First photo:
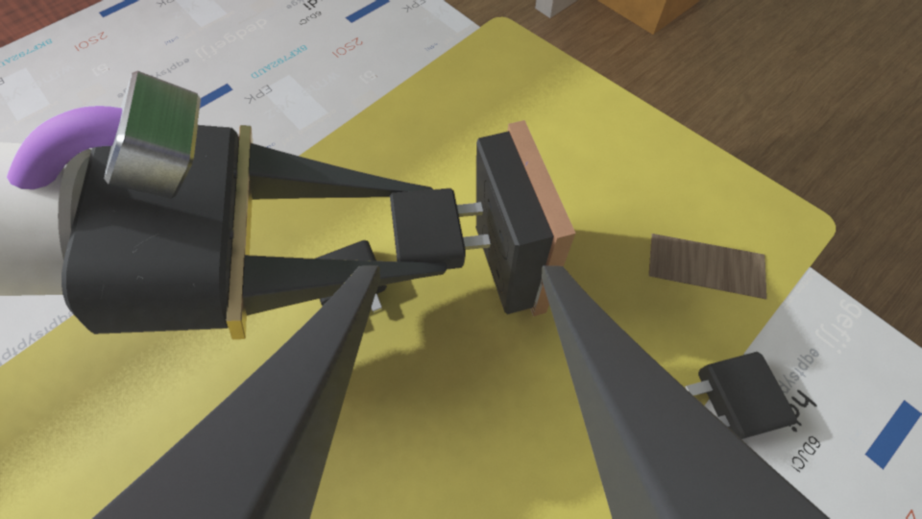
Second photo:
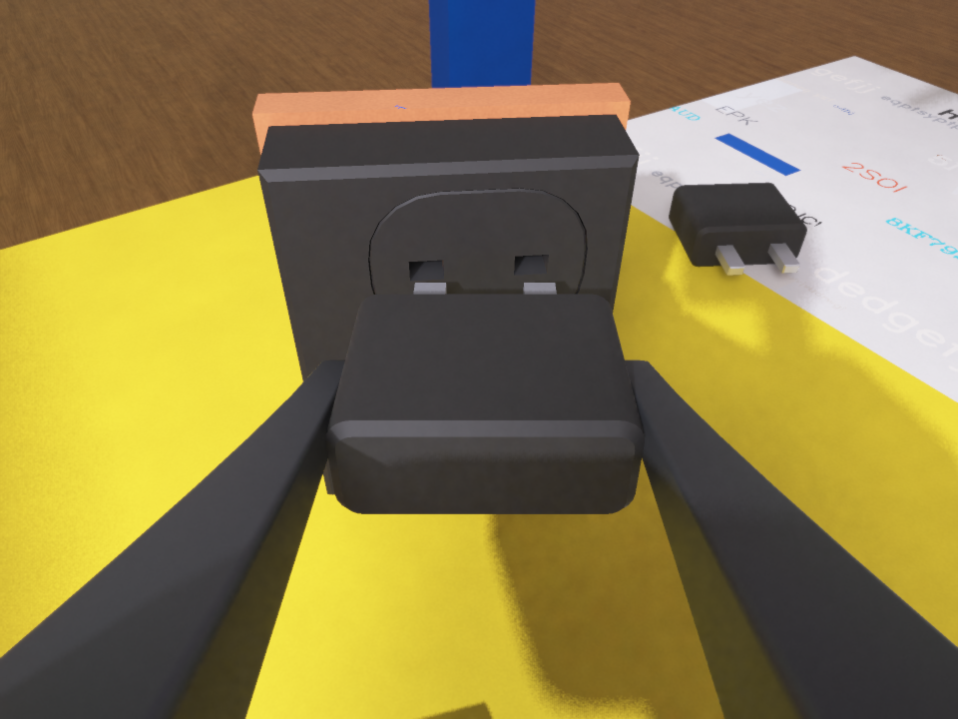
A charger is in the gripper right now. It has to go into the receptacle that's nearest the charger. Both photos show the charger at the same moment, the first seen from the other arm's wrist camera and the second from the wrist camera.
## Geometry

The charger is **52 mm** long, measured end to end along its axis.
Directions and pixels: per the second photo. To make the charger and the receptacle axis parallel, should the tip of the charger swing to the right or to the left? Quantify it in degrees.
Left, 5°
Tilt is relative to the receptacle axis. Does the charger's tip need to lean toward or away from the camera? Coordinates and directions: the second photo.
It needs to lean toward the camera.
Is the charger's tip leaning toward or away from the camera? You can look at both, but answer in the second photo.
It's leaning away from the camera.
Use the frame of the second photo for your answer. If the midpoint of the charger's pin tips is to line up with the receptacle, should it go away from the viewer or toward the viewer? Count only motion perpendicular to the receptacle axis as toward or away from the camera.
Toward
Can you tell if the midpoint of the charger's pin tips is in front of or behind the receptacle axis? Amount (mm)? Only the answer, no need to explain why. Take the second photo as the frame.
Behind, 1 mm
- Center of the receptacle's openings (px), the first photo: [495, 219]
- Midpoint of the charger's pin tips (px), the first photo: [485, 224]
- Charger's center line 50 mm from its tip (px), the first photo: [398, 233]
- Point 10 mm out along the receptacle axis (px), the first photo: [478, 224]
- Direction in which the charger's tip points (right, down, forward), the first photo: [0.98, -0.11, 0.14]
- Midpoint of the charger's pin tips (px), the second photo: [485, 289]
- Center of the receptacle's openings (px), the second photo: [479, 267]
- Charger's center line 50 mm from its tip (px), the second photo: [485, 465]
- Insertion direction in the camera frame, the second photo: [-0.11, -0.66, 0.74]
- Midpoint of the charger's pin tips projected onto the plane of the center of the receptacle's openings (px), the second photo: [481, 272]
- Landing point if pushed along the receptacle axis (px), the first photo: [495, 221]
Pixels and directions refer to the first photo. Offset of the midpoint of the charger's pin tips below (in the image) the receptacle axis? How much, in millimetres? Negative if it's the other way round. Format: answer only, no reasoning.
+1
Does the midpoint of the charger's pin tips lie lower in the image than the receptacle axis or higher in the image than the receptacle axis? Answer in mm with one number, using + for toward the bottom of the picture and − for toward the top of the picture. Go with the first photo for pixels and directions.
+1
